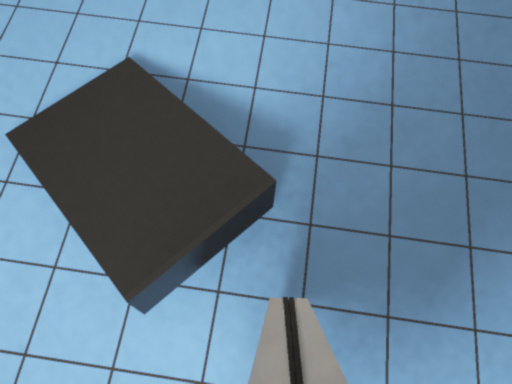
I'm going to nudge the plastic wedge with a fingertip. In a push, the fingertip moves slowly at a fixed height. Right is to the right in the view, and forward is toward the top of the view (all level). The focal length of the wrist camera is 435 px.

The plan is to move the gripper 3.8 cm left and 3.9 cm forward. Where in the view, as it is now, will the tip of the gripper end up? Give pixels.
[164, 193]

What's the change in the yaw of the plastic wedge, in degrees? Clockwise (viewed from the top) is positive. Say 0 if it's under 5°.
0

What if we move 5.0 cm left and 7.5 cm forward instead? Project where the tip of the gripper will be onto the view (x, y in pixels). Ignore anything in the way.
[138, 100]
